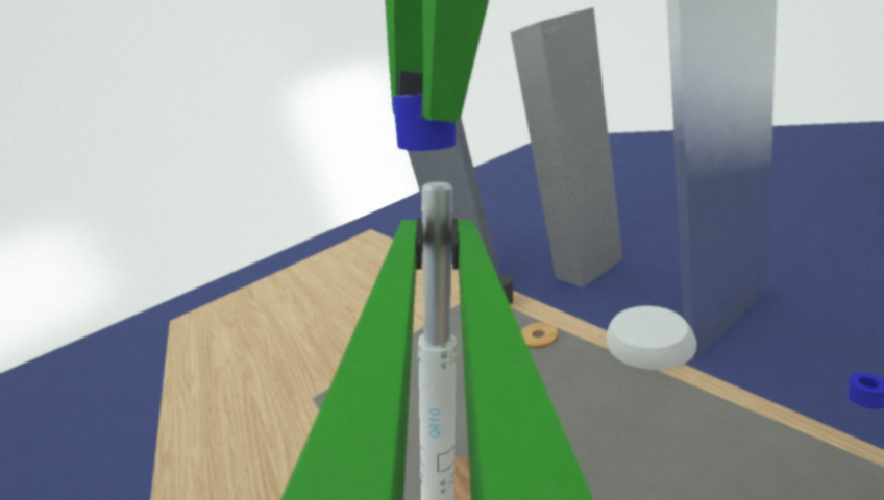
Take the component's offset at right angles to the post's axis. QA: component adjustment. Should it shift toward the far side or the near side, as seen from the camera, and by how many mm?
Near side, 7.7 mm
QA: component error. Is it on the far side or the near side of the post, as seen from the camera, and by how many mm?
Far side, 7.7 mm
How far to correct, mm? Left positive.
-3.8 mm
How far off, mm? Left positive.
3.8 mm
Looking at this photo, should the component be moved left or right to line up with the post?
It should be moved right.
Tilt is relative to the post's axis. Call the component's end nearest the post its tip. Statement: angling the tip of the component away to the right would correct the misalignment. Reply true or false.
false
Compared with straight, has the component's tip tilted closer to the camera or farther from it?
Farther from the camera.
